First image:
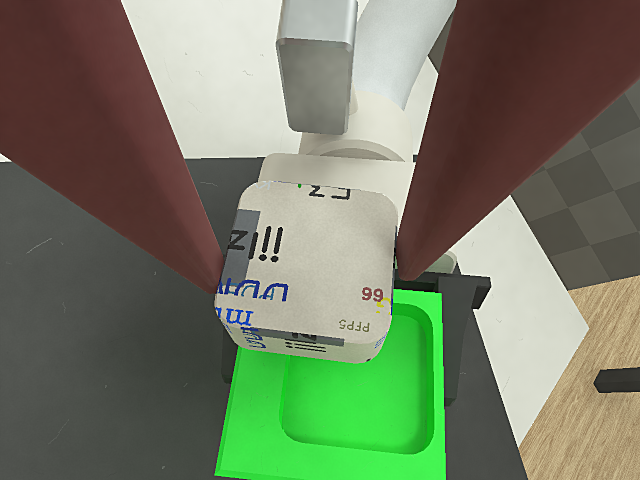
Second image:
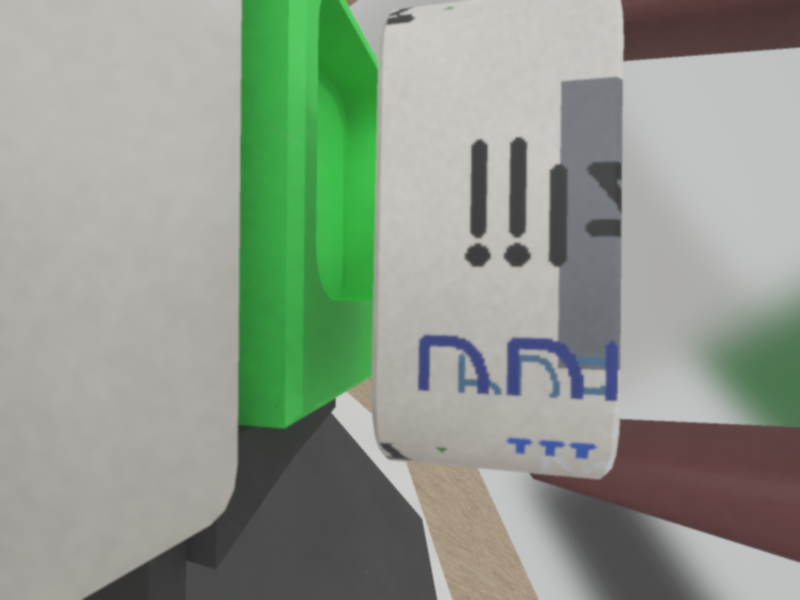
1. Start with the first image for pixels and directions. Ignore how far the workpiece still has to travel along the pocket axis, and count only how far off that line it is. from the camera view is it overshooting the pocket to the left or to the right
to the left
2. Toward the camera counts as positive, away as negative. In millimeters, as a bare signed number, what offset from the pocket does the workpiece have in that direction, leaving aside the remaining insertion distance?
-25.7
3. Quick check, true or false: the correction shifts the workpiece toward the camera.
True
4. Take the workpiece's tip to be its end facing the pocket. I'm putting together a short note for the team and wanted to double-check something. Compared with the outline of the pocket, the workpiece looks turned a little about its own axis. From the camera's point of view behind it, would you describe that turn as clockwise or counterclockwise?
Clockwise
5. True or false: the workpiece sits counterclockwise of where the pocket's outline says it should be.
False.
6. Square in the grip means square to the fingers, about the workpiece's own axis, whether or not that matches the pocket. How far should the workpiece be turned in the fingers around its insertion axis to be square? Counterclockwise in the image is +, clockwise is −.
11°
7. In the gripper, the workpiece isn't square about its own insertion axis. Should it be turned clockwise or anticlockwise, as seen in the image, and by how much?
anticlockwise, 11°
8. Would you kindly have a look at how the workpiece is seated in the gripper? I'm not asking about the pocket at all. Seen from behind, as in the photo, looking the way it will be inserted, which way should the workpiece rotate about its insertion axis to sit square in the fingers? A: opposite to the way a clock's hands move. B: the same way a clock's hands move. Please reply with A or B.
A
